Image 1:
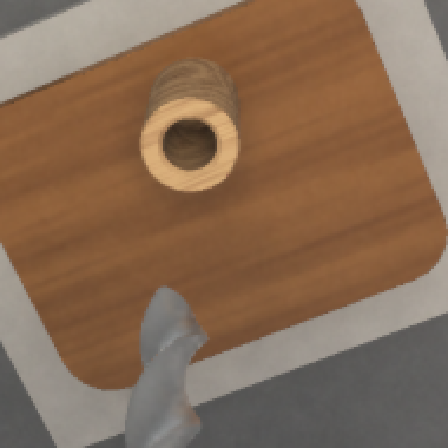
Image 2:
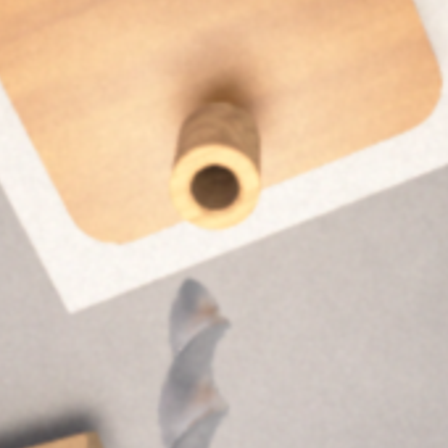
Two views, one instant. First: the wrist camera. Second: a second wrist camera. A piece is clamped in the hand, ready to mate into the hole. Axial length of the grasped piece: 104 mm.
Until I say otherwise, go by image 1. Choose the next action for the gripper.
Move the piece 4.6 mm towards the camera. Then guide it straight in.
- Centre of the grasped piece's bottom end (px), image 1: (177, 313)
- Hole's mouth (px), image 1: (189, 146)
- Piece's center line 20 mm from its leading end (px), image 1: (168, 381)
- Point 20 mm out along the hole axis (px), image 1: (185, 184)
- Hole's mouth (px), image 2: (214, 189)
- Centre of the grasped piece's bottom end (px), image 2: (201, 302)
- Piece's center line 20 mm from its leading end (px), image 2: (197, 367)
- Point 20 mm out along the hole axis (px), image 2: (211, 228)
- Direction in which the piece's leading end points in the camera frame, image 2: [0.00, -0.33, 0.94]
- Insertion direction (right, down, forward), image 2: [0.02, -0.33, 0.94]
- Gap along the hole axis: 60.1 mm
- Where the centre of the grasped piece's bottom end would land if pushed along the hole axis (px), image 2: (214, 167)
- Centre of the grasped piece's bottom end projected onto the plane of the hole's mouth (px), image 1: (190, 170)
